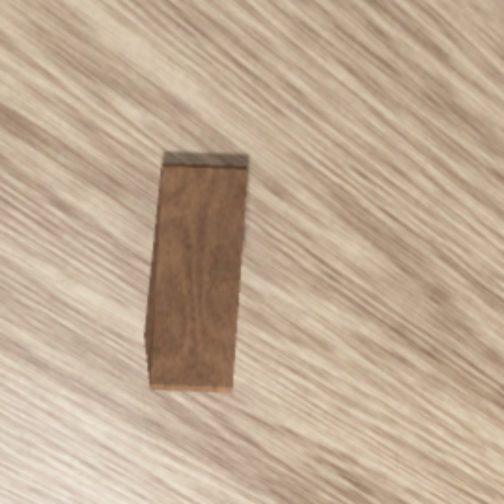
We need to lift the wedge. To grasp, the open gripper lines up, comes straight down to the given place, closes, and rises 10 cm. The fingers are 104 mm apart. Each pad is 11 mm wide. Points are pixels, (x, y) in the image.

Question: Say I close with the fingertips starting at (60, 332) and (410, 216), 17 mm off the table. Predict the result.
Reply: It slips out of the fingers as they lift.
